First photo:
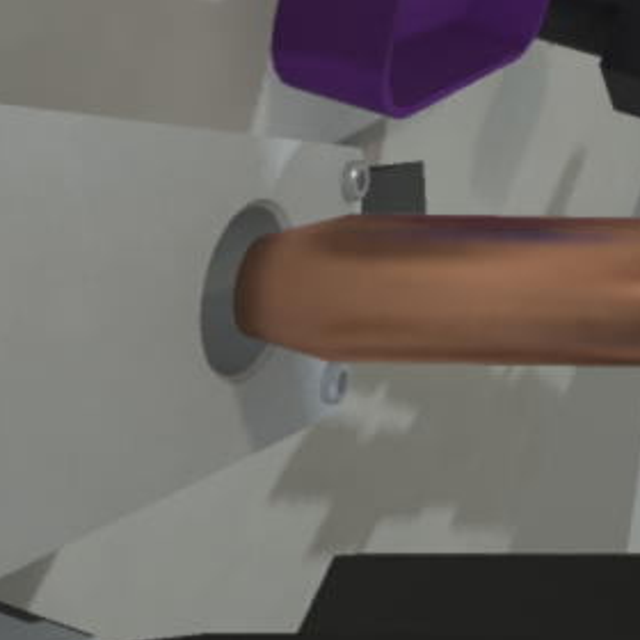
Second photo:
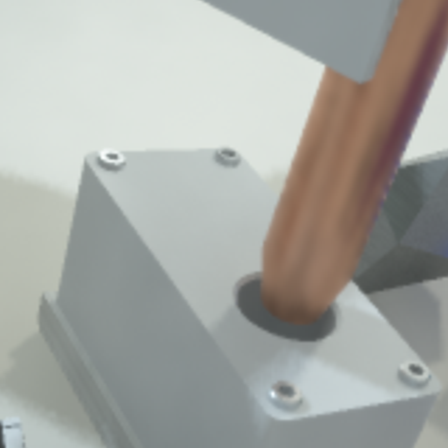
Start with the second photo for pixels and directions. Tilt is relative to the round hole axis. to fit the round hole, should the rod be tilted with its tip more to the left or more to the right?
right
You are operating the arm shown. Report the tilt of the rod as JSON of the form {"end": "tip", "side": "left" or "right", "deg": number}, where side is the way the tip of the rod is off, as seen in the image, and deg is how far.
{"end": "tip", "side": "left", "deg": 2}
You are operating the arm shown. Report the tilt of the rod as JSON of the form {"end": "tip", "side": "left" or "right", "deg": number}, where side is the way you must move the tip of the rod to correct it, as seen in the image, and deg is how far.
{"end": "tip", "side": "right", "deg": 2}
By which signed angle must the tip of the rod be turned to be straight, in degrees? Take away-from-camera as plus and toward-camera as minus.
-2°
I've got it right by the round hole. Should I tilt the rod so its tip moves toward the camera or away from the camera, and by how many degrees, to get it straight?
Tip toward the camera, 2°
